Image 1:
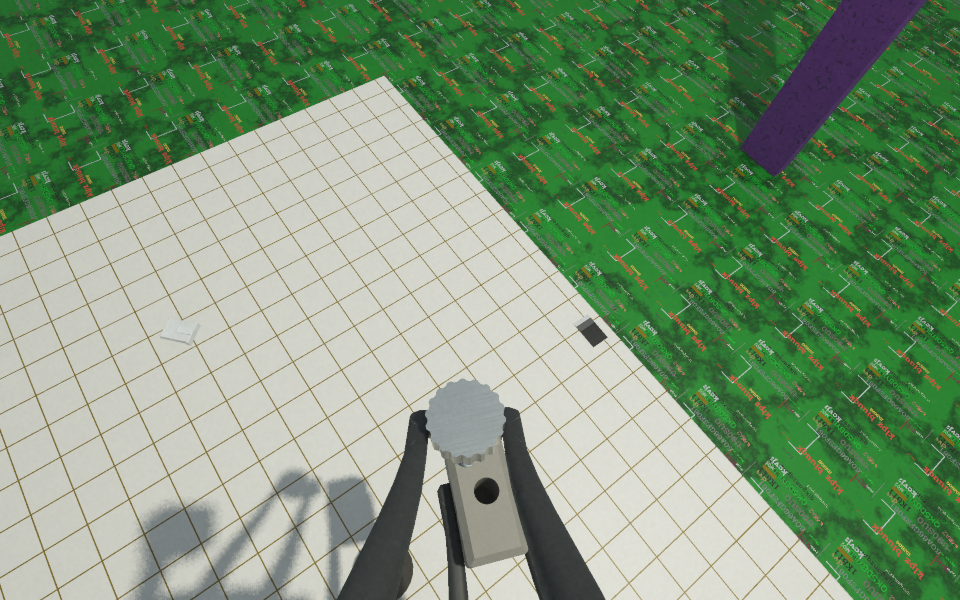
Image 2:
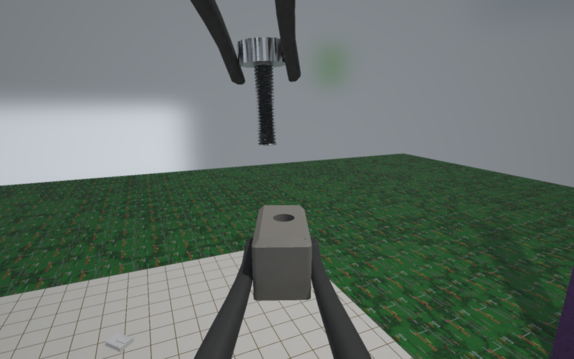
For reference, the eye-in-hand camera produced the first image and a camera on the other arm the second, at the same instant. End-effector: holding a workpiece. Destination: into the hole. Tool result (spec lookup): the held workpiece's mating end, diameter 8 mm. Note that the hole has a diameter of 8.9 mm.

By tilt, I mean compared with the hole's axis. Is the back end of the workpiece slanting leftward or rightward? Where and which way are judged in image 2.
It slants leftward.
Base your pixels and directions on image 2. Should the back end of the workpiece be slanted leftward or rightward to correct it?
It should be slanted rightward.
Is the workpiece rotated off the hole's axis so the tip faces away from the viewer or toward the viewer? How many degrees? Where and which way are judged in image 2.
1.9° toward
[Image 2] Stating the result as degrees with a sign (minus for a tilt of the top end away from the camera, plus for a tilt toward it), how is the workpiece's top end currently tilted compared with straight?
-1.9°
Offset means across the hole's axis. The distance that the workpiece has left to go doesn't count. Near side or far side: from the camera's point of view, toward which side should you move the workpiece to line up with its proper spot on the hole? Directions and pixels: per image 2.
Near side
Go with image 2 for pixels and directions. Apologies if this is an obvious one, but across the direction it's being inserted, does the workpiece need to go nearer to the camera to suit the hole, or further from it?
nearer
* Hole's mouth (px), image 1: (486, 490)
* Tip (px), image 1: (466, 454)
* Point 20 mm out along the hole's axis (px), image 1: (491, 481)
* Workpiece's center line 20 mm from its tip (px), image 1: (465, 437)
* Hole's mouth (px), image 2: (283, 217)
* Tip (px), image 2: (267, 144)
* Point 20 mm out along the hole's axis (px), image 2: (283, 169)
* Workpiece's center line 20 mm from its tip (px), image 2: (264, 94)
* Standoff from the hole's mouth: 28.8 mm
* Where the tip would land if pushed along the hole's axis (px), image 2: (268, 211)
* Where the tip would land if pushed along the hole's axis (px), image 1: (463, 471)
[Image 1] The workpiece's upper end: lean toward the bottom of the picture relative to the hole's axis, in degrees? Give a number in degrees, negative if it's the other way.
-1.3
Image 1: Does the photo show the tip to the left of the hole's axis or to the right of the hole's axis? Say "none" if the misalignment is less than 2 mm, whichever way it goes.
Left
